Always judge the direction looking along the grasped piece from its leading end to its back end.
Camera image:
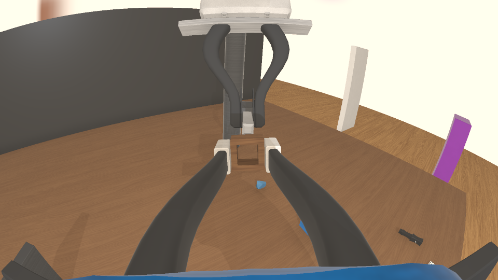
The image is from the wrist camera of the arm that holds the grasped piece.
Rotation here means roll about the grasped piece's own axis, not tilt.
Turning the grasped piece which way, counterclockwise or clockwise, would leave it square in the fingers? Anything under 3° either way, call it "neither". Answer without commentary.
neither
